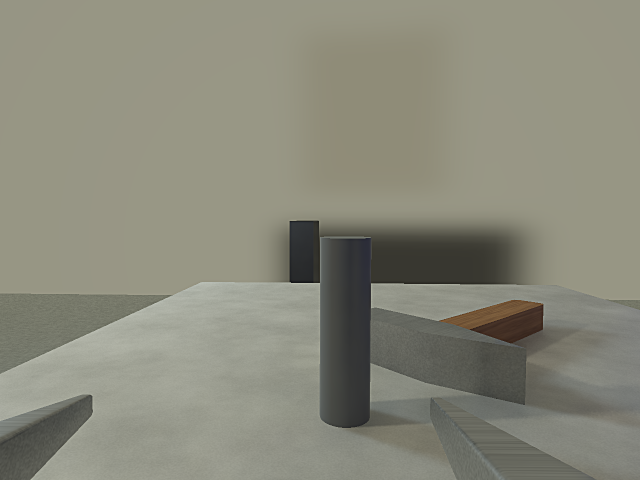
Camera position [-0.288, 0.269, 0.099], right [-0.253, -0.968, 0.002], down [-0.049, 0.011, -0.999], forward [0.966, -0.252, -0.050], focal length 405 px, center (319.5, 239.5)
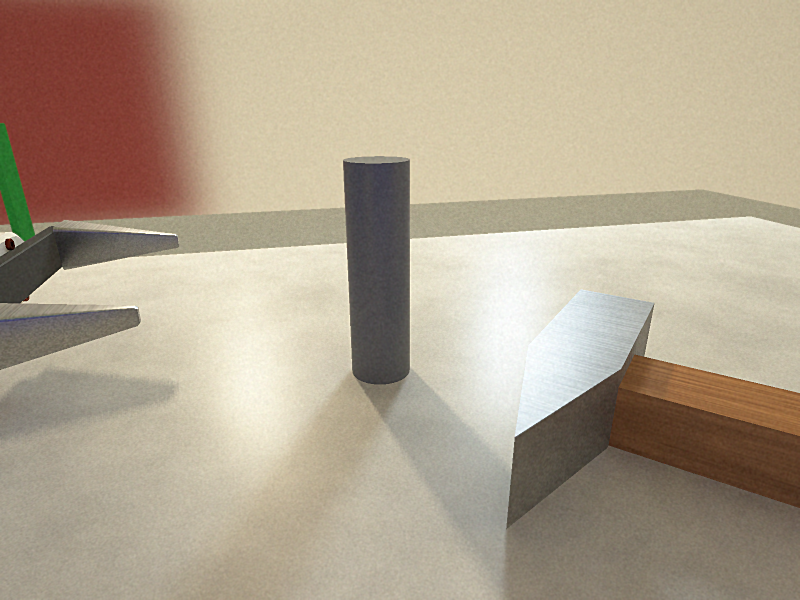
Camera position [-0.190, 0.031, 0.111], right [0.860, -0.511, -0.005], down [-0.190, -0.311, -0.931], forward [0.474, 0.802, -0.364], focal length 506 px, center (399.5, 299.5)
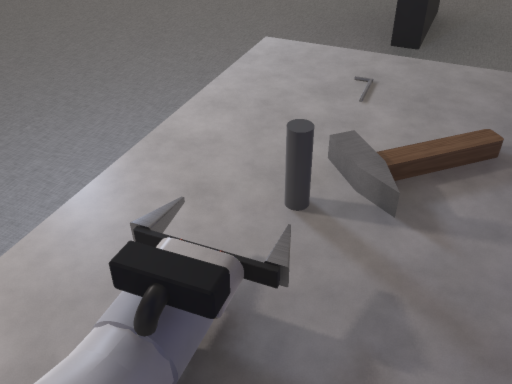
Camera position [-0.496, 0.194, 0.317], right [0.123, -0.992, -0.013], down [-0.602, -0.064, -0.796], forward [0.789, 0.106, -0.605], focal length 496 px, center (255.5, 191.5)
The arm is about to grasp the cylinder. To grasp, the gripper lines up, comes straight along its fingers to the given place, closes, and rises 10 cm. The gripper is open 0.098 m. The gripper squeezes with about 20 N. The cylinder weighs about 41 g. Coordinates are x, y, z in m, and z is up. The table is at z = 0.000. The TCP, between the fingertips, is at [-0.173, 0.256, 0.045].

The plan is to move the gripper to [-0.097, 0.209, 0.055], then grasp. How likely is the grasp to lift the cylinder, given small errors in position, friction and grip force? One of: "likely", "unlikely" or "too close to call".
likely

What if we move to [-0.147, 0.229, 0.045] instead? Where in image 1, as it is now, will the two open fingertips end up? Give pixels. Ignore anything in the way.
[195, 365] and [462, 367]
